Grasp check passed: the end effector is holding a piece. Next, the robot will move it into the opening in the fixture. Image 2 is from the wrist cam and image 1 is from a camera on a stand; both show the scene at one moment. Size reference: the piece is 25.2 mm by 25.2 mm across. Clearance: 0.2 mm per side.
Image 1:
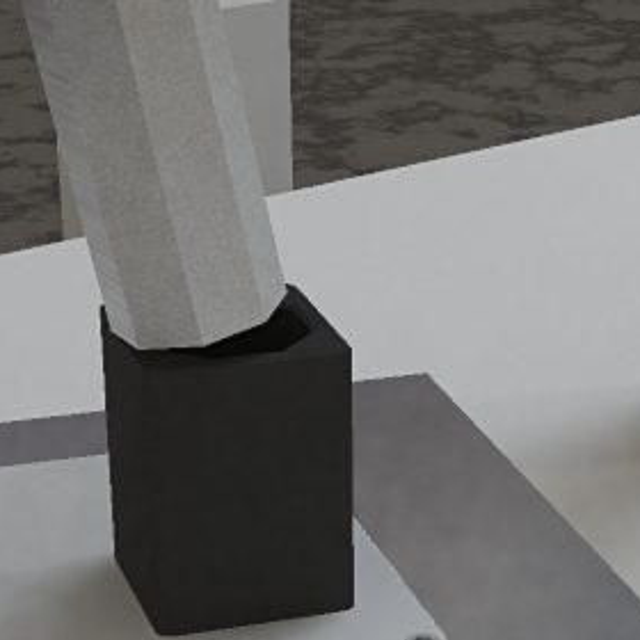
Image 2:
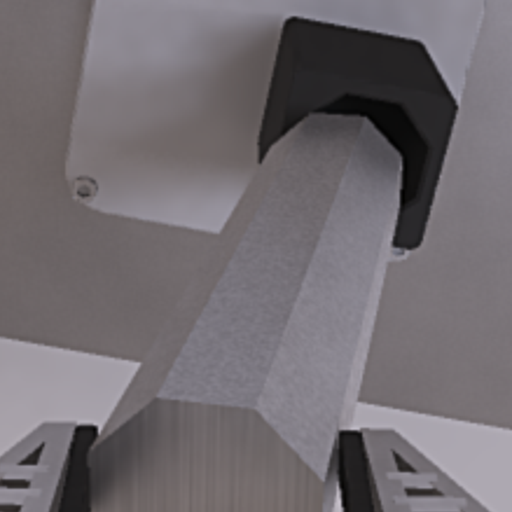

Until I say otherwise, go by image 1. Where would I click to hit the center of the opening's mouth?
(223, 325)
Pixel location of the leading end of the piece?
(199, 311)
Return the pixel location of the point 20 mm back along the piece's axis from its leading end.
(167, 187)
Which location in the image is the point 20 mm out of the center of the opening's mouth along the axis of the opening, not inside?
(218, 199)
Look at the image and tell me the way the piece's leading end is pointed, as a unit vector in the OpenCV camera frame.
[0.16, 0.84, 0.52]
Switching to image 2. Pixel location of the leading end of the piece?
(334, 178)
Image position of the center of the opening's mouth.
(358, 162)
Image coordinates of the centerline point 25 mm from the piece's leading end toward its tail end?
(318, 220)
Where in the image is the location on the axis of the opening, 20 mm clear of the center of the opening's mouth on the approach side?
(368, 199)
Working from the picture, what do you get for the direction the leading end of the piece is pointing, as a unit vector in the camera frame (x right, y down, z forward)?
[0.21, -0.27, 0.94]
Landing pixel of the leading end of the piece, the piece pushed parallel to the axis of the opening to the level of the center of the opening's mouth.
(333, 171)
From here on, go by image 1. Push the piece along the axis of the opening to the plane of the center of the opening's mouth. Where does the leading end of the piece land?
(200, 334)
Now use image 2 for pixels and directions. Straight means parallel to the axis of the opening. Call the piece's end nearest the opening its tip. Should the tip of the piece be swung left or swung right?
It should be swung left.
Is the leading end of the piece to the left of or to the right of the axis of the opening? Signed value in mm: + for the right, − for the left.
-5.2
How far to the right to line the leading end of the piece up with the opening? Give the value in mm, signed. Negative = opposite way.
5.2
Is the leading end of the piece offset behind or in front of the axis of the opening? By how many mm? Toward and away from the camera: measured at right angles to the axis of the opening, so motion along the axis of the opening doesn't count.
0.7 mm behind
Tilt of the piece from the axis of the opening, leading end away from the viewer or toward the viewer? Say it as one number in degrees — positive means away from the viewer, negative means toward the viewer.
6
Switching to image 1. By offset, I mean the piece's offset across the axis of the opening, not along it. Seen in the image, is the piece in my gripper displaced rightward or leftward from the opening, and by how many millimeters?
Leftward, 3.5 mm
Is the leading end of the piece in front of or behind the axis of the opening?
in front
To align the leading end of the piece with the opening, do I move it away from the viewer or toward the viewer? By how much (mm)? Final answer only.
3.8 mm away
